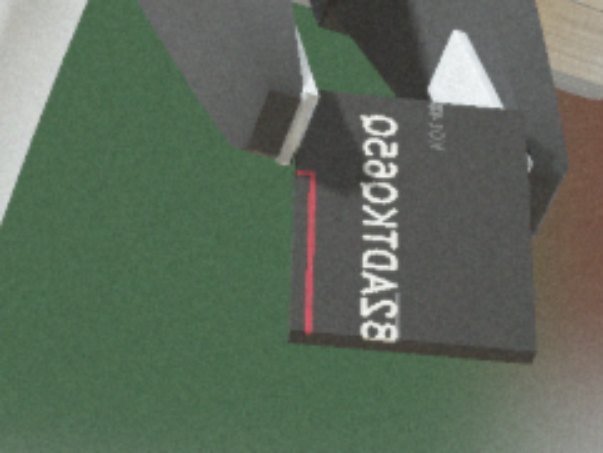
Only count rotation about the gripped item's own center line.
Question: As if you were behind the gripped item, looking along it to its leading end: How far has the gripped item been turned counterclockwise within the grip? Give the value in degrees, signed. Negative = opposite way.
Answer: -16
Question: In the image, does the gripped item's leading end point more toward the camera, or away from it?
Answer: Toward
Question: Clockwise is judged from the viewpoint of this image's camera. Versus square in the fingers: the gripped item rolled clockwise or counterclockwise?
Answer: Counterclockwise
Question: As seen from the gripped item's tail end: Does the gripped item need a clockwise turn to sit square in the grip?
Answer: No
